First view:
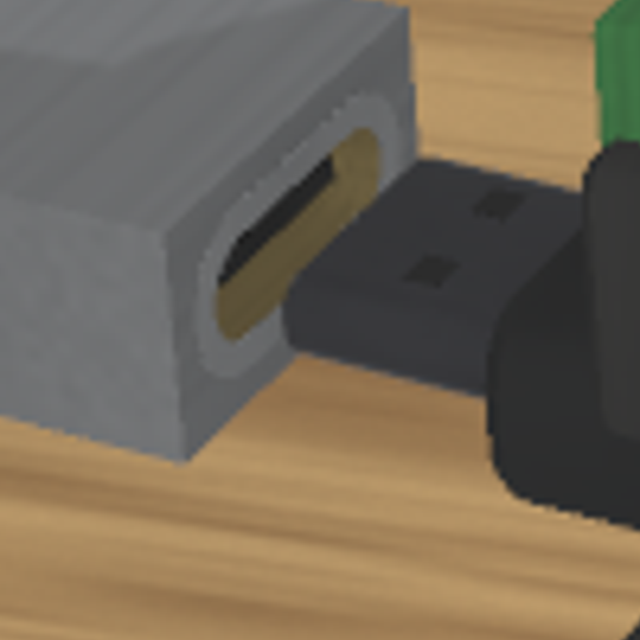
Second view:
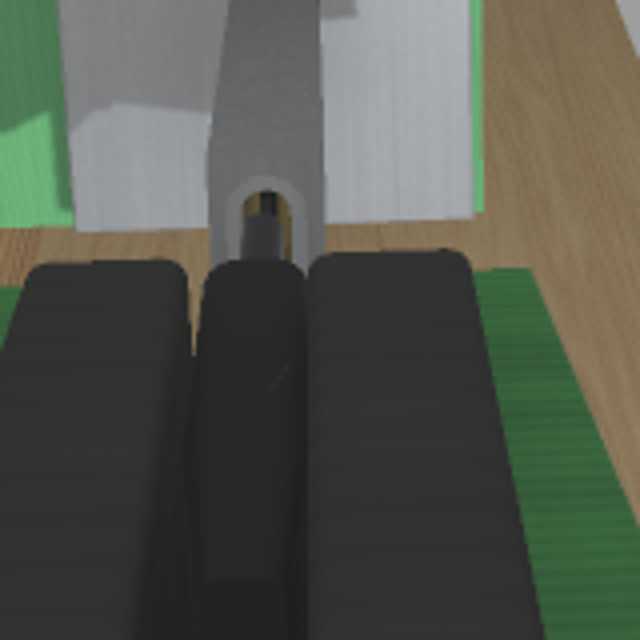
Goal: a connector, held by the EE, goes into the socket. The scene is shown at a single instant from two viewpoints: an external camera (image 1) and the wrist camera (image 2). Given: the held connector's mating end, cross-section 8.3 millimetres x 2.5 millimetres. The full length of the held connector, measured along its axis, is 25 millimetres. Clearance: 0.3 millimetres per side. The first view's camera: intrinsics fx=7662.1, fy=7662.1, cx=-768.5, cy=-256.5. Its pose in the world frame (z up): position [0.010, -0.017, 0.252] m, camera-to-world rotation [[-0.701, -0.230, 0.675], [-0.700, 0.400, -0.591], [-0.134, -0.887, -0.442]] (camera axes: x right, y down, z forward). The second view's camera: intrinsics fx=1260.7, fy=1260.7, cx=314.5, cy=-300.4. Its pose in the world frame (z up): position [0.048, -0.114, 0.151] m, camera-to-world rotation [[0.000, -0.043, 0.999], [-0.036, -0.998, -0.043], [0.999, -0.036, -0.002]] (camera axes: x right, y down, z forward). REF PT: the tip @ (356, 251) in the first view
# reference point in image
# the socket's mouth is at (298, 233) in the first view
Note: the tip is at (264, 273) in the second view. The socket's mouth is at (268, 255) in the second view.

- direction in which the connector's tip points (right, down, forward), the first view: [-0.79, -0.17, 0.59]
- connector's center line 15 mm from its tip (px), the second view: (253, 470)
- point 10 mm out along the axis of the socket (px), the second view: (262, 371)
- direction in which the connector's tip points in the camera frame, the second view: [0.00, -0.18, 0.98]
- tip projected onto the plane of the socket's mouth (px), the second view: (265, 255)
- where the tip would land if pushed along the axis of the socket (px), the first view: (298, 237)
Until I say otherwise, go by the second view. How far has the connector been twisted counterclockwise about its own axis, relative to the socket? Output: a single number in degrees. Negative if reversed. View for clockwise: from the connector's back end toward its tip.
0
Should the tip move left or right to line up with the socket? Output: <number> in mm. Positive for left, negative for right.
-0.2
